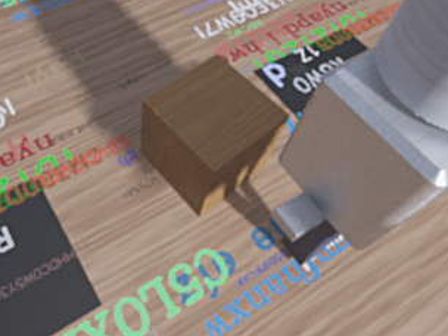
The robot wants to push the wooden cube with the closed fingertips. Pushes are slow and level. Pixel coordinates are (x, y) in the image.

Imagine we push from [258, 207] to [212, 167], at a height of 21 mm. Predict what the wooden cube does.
It slides, and turns clockwise by about 10° (seen from above).
